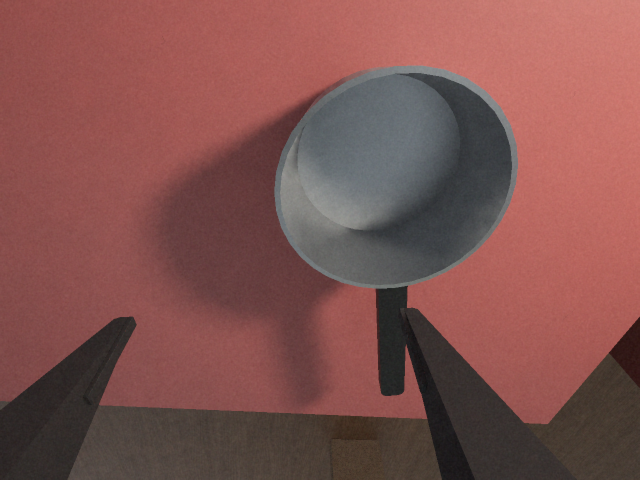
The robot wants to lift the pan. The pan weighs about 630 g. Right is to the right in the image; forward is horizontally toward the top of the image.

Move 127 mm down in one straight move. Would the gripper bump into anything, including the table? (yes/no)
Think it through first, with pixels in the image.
Path of the gripper's tip: (267, 315) to (285, 182)
Height above the table: 159 mm to 31 mm
Nothing is in the way.
Answer: no
